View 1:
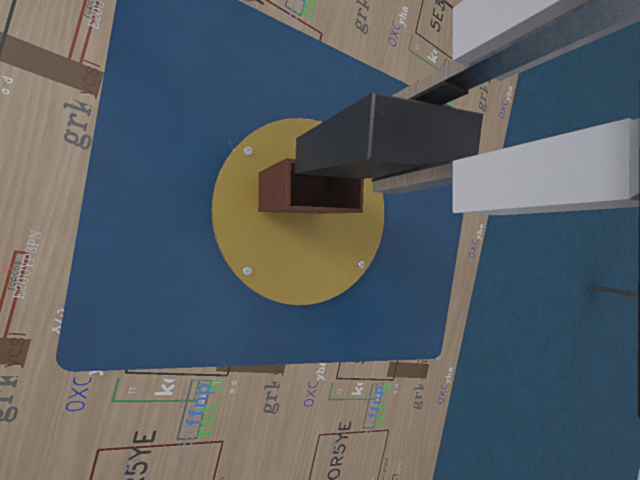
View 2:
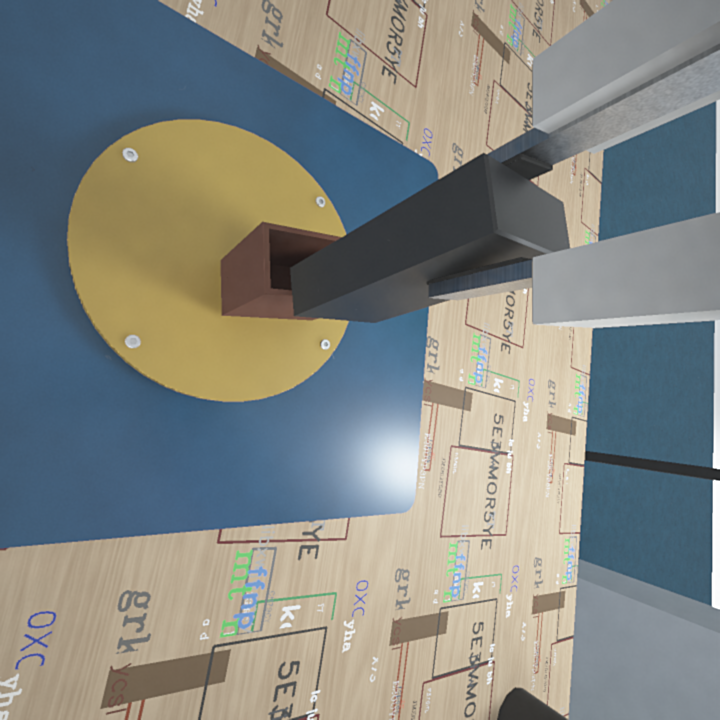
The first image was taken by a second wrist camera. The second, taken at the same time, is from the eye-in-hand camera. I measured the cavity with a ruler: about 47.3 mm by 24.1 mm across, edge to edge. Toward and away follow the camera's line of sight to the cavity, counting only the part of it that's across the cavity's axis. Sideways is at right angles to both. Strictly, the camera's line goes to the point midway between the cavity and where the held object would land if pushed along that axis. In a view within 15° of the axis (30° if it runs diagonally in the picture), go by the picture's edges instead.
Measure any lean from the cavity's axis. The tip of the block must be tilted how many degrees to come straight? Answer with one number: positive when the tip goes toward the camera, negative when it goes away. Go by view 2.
-8.1°
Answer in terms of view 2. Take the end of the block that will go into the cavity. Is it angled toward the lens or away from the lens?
Toward the lens
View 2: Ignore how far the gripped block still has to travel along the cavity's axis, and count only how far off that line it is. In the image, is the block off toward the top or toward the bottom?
Bottom
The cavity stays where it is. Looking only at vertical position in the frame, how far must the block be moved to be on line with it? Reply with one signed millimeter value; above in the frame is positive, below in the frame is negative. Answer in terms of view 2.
+14 mm
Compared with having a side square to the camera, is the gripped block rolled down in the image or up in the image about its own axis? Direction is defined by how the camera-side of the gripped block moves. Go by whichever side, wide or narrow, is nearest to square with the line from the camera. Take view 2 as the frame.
Up
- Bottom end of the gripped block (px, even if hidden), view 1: (330, 159)
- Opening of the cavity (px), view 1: (327, 187)
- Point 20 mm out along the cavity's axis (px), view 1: (344, 183)
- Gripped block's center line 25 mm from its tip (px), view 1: (349, 154)
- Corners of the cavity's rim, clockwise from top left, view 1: (290, 162), (361, 170), (360, 208), (290, 205)
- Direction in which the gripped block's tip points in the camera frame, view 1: [-0.33, -0.15, 0.93]
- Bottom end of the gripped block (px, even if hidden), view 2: (334, 298)
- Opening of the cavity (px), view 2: (322, 265)
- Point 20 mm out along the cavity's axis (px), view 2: (347, 253)
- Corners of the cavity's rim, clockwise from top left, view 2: (268, 228), (365, 246), (367, 298), (270, 288)
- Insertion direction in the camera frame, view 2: [-0.57, 0.05, 0.82]
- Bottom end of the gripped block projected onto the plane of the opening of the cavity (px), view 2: (326, 300)
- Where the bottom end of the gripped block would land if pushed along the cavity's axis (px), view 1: (325, 161)
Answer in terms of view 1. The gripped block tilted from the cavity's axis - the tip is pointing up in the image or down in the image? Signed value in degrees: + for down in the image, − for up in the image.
-2.8
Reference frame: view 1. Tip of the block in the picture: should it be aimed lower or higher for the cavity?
lower
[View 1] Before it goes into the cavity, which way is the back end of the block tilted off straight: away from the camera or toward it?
The back end is tilted 7.8° toward the camera.
